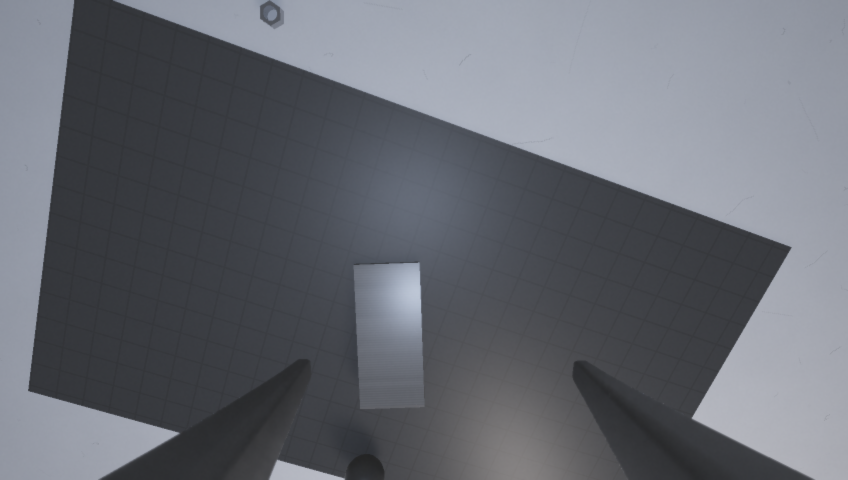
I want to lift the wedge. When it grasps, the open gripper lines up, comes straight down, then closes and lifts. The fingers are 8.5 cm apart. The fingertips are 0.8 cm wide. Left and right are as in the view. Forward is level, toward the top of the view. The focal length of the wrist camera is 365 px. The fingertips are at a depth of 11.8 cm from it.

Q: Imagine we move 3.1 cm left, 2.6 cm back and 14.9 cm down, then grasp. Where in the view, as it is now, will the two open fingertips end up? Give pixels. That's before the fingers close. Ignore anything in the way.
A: [330, 285] and [445, 286]

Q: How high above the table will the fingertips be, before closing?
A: 1.0 cm

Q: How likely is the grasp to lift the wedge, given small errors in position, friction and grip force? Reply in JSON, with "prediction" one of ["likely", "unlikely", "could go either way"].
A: {"prediction": "unlikely"}

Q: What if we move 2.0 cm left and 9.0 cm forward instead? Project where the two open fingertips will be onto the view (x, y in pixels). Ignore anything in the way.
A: [213, 68] and [529, 72]

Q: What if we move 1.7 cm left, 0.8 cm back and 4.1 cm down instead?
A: [300, 331] and [494, 332]
